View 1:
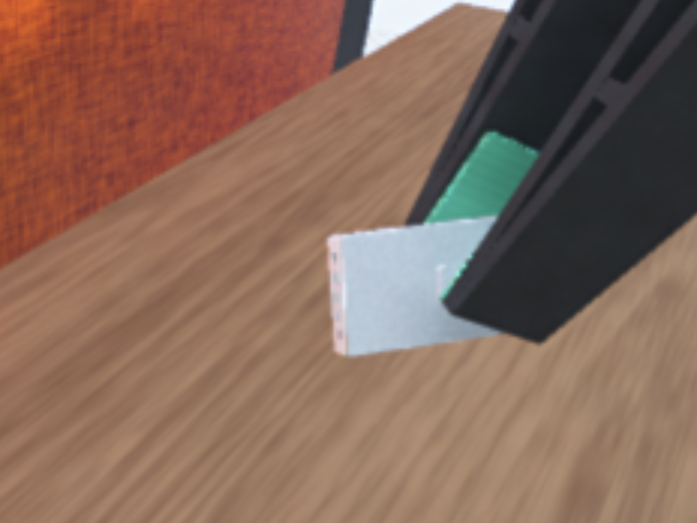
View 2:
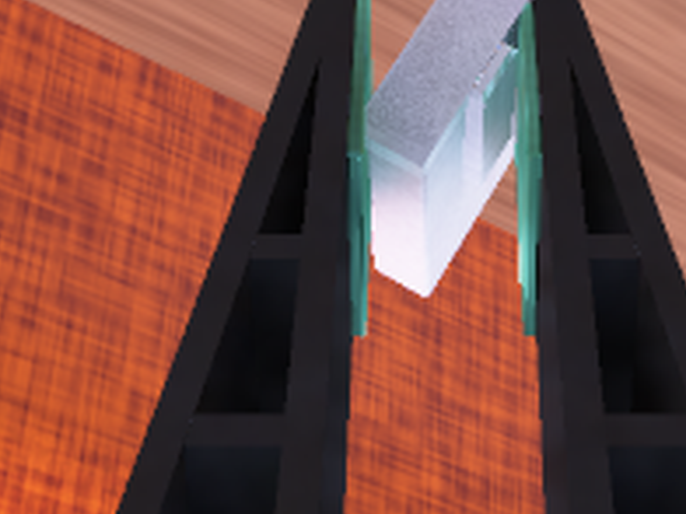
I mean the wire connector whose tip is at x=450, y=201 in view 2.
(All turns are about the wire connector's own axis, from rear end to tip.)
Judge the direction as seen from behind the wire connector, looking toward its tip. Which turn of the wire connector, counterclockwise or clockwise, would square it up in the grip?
Counterclockwise
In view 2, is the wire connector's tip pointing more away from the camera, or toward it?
Away
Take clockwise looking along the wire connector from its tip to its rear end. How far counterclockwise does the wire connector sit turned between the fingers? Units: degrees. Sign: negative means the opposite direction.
31
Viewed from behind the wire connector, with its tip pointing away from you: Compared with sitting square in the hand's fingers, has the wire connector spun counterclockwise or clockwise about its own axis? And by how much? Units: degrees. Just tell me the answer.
31° clockwise
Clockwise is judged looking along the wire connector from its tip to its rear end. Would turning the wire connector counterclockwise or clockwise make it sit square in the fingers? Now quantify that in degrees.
31° clockwise
